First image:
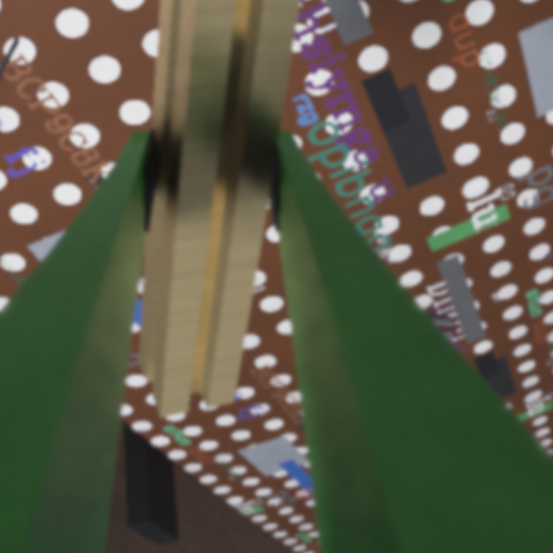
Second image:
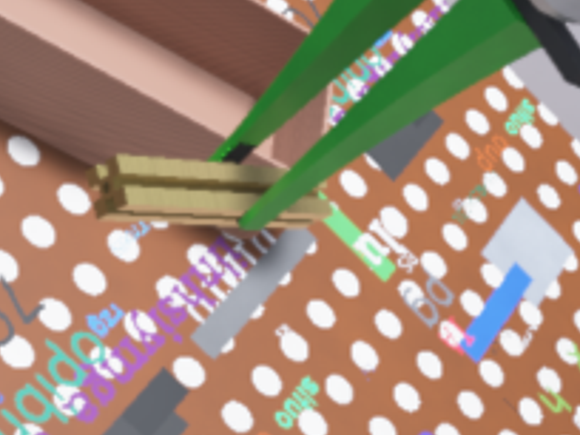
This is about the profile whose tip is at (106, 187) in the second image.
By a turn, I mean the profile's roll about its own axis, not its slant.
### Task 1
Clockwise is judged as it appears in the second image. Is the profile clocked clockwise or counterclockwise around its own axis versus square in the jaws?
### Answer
Clockwise
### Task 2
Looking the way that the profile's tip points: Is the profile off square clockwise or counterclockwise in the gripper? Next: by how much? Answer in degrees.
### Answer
Counterclockwise, 20 deg
